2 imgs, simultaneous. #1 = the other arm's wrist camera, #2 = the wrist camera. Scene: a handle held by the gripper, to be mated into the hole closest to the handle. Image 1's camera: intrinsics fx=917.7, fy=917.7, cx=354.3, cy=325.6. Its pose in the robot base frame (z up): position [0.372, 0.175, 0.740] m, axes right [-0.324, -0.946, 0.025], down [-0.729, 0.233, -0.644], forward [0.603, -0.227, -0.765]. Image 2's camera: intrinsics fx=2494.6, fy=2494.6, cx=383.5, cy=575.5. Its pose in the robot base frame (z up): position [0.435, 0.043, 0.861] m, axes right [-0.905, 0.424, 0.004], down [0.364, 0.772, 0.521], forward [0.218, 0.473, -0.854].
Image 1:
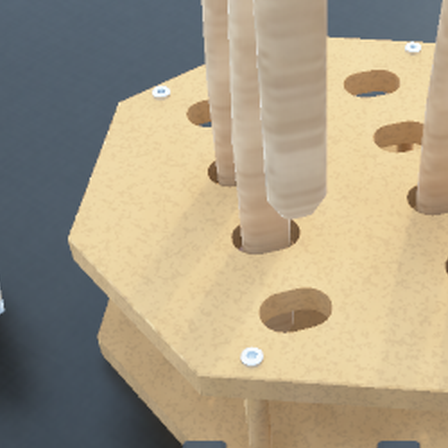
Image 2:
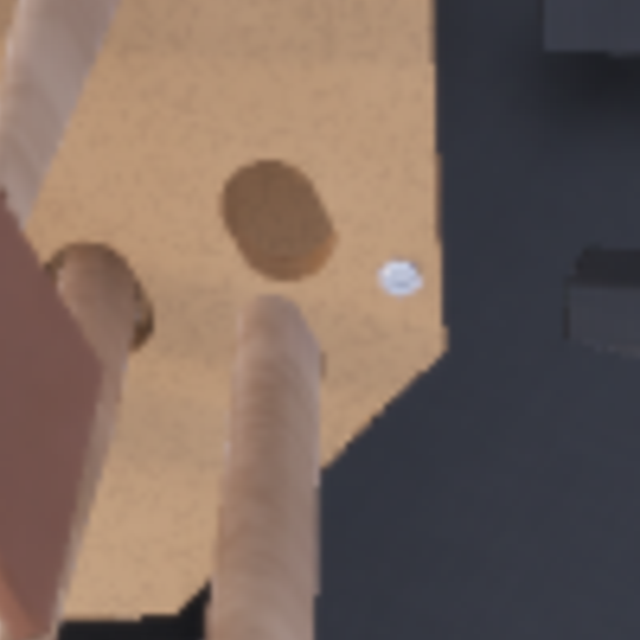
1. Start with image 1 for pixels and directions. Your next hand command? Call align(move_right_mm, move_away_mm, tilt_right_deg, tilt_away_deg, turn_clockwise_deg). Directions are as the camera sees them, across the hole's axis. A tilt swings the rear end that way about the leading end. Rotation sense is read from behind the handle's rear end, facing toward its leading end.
align(-1.0, 1.5, 0, 0, 0)
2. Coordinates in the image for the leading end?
[297, 210]
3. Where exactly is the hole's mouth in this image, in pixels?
[295, 309]
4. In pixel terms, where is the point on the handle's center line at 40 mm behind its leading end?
[290, 14]
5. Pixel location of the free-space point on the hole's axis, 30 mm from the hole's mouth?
[291, 202]
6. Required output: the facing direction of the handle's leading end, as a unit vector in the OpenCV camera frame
[-0.02, 0.64, 0.77]
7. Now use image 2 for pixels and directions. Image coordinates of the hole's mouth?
[277, 221]
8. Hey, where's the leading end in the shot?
[281, 324]
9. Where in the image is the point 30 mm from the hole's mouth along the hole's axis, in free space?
[268, 336]
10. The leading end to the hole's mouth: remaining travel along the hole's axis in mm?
29.5 mm
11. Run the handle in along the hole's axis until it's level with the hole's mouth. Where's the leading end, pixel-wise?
[289, 212]
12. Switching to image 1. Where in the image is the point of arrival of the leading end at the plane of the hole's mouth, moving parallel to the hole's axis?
[300, 315]
